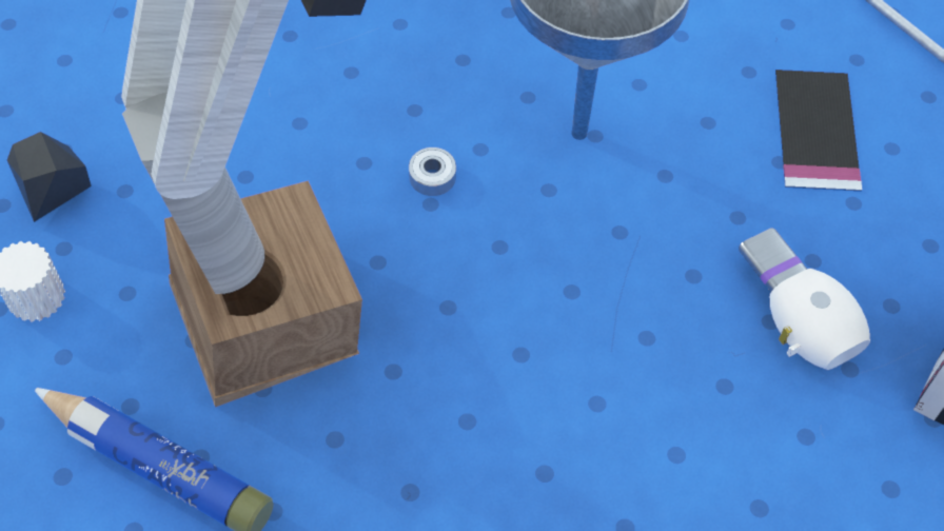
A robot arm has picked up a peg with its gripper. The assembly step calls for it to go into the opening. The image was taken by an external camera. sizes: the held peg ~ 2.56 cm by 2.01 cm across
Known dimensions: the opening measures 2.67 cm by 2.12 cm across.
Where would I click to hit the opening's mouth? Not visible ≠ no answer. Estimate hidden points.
[242, 280]

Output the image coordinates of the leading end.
[226, 261]

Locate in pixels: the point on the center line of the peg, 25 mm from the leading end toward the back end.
[201, 214]

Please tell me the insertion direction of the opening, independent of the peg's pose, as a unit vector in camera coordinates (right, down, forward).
[-0.12, 0.56, 0.82]

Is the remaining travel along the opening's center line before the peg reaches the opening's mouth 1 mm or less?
no

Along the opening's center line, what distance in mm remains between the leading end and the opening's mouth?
9.3 mm

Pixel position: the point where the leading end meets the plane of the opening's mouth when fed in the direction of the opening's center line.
[227, 277]

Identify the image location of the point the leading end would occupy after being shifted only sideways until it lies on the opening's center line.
[241, 264]

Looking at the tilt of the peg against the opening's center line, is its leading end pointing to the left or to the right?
right

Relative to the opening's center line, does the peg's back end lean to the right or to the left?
left

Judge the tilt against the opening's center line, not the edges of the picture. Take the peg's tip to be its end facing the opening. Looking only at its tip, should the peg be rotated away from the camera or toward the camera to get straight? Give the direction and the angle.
Away from the camera, 4°

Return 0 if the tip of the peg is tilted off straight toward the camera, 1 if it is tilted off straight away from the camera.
0

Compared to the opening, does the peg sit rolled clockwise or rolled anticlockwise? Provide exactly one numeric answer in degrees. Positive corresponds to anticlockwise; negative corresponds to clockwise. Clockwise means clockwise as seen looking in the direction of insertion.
+1

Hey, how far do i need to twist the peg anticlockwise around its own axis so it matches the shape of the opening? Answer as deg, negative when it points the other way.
-1

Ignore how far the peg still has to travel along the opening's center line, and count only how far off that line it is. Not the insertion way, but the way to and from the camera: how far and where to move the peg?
1.5 mm closer to the camera

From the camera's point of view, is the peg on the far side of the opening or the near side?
The far side
